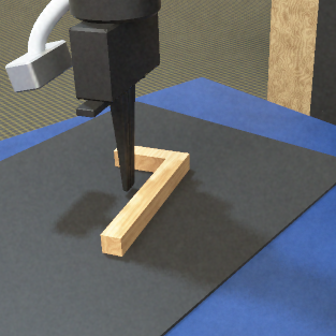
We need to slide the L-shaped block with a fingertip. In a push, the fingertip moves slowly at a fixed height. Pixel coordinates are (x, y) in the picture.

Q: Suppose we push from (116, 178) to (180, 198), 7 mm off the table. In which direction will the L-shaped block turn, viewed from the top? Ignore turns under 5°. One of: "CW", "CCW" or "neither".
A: neither
